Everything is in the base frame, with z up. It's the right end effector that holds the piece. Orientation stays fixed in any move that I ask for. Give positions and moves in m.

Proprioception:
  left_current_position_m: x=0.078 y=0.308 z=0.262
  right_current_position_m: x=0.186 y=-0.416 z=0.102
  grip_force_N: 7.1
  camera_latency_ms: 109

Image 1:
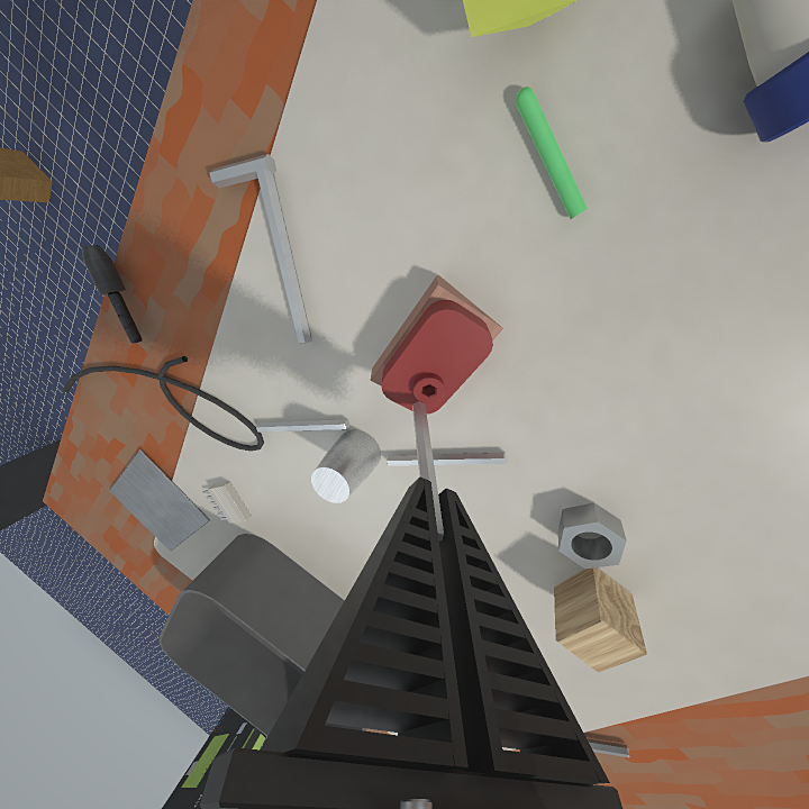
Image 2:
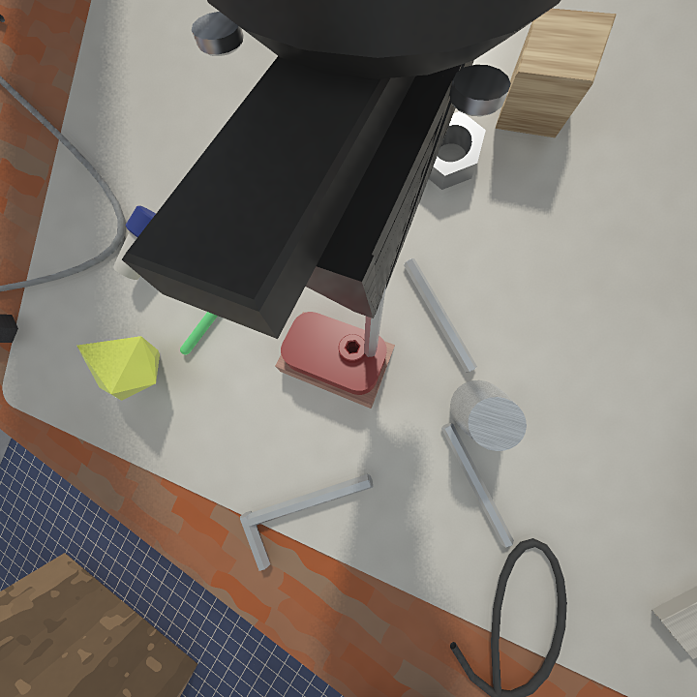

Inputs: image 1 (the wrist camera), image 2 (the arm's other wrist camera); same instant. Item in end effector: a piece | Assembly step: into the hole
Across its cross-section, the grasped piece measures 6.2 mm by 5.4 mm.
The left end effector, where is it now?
x=0.078 y=0.308 z=0.262
